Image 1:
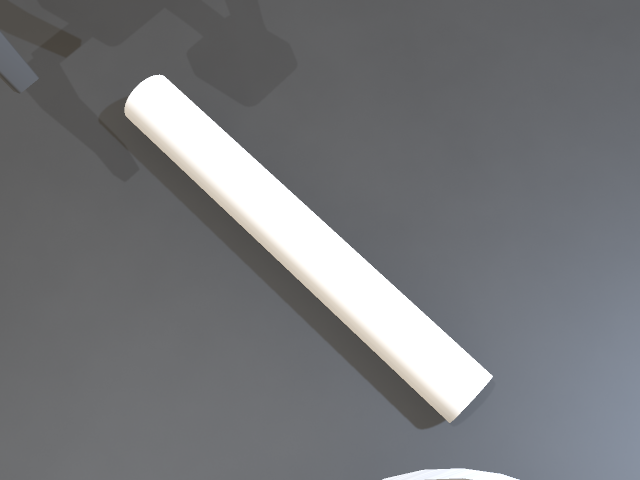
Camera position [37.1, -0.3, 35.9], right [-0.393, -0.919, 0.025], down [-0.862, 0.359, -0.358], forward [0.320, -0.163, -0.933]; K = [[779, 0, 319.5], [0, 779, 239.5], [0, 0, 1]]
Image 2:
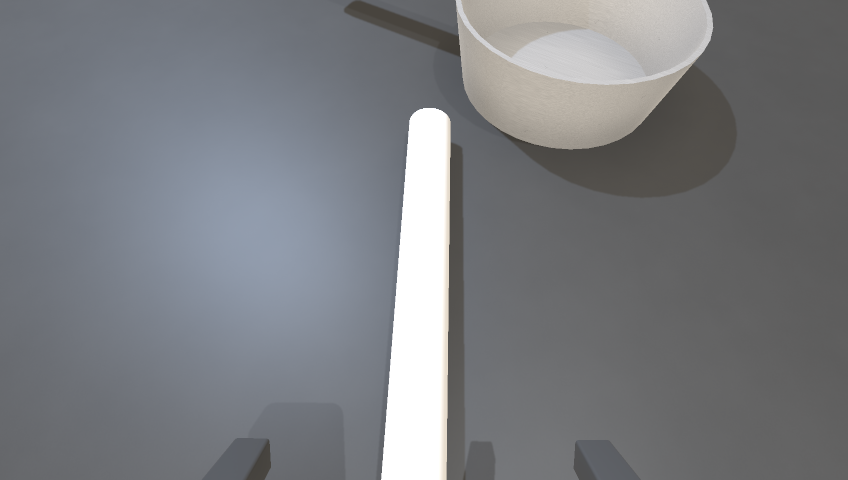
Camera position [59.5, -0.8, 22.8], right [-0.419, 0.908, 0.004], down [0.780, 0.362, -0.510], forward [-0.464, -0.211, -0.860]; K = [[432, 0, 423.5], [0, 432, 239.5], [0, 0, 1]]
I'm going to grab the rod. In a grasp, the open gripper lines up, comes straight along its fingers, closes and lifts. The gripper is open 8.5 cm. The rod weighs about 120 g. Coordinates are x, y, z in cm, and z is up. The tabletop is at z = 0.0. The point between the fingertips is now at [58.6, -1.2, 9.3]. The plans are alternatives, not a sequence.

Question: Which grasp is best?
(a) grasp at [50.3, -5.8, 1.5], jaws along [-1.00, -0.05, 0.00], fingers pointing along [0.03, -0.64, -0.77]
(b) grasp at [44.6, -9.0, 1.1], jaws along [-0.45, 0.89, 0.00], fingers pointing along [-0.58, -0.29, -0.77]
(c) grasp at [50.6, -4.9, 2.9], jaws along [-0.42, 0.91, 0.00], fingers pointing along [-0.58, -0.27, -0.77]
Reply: (b)

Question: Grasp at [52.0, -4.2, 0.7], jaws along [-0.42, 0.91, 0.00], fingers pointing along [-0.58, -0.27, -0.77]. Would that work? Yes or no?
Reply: Yes

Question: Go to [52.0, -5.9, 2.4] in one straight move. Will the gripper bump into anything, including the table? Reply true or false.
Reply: false

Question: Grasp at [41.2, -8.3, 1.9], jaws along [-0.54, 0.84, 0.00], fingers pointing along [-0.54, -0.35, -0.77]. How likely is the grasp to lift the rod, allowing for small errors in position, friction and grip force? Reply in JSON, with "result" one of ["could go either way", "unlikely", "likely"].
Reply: {"result": "could go either way"}

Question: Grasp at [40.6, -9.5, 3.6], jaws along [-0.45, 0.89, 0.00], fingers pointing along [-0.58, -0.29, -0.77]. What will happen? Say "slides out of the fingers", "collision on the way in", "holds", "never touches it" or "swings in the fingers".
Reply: never touches it

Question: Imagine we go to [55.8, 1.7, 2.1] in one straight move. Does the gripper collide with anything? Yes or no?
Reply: Yes

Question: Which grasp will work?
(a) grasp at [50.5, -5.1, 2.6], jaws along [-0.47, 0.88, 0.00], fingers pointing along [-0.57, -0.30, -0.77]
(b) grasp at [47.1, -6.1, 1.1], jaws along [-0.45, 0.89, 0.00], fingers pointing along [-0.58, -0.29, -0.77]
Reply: (b)

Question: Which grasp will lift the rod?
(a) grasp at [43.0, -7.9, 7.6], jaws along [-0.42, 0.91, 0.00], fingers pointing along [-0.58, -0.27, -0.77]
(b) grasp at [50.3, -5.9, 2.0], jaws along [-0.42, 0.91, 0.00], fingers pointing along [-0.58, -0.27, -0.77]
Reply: (b)

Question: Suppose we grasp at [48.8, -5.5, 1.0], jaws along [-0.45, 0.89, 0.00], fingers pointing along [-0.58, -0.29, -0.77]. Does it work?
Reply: Yes.

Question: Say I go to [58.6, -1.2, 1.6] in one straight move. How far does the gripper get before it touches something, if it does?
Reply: All the way

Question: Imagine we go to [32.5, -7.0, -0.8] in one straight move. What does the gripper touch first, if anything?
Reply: The rod

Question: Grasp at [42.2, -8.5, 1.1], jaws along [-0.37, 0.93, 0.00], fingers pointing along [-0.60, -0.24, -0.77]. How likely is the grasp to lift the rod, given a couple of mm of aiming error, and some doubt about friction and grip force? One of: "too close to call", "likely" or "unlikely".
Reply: likely
